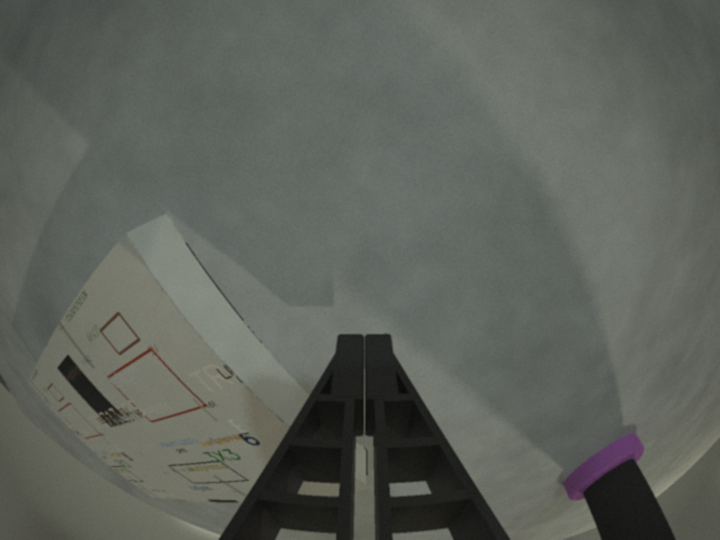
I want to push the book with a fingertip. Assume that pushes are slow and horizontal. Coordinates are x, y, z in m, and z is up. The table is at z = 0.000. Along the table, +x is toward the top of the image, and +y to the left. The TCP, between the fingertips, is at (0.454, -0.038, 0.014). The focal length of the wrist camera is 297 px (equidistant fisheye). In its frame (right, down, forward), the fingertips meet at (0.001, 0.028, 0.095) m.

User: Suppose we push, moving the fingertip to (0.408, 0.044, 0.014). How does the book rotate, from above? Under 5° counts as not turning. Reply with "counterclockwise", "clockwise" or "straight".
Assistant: straight

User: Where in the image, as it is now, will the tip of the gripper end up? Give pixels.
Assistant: (192, 416)

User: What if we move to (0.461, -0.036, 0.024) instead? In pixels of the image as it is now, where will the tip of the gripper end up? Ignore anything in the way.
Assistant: (359, 361)

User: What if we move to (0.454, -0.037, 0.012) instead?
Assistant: (363, 352)

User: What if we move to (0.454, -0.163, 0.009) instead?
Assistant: (628, 326)

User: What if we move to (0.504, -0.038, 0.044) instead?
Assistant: (367, 236)

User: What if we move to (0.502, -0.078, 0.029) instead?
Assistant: (536, 231)
